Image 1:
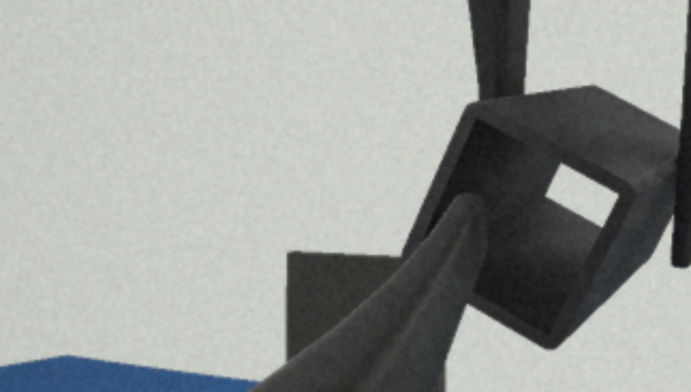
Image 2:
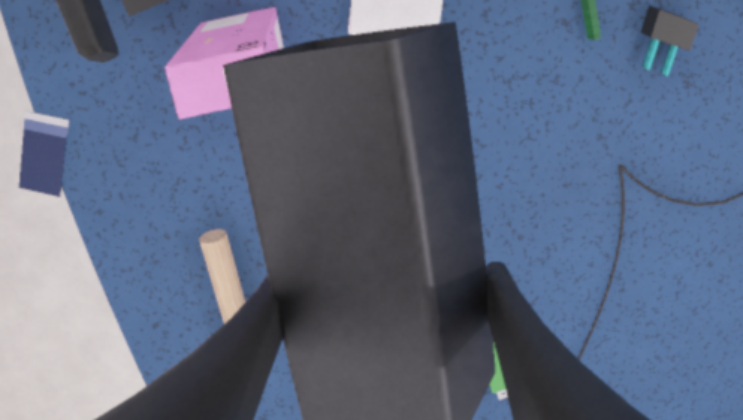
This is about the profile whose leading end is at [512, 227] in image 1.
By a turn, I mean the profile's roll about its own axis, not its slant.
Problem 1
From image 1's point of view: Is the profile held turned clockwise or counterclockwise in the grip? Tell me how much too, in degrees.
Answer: 22° clockwise
